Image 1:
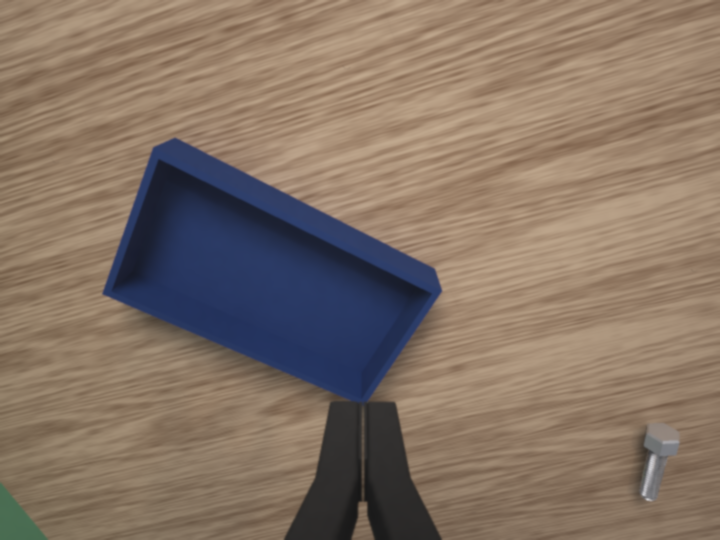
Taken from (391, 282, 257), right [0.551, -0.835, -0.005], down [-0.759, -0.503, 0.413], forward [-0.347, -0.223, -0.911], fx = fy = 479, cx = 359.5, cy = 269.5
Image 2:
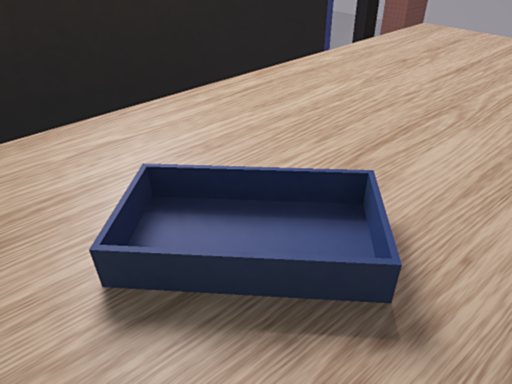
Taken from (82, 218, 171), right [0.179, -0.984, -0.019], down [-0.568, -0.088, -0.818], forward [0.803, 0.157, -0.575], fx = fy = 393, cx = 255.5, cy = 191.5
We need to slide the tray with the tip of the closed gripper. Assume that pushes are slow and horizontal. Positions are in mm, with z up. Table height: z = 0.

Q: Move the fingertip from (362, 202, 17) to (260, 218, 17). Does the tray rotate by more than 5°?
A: Yes.
